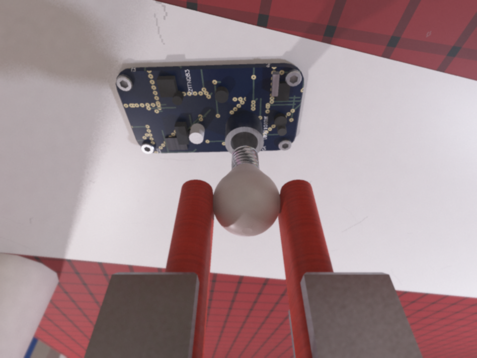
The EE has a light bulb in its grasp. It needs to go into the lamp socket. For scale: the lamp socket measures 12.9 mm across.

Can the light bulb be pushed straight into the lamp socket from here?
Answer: Yes. It's lined up and straight, so push it straight in.
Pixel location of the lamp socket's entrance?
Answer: [244, 143]
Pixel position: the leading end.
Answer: [244, 155]
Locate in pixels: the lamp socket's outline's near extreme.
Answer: [243, 131]
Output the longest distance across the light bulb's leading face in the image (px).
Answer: 26
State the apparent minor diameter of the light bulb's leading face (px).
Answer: 19
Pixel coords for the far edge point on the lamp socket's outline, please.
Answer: [244, 153]
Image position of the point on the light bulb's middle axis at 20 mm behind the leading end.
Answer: [245, 188]
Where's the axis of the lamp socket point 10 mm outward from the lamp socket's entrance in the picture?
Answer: [244, 157]
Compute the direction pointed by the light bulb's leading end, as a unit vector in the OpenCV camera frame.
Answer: [0.00, -0.72, 0.69]
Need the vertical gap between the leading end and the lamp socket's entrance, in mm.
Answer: 9
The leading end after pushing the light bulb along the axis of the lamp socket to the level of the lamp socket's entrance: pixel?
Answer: [244, 143]
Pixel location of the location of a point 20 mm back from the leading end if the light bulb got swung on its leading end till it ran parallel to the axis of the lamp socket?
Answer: [245, 188]
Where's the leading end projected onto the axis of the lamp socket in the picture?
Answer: [244, 155]
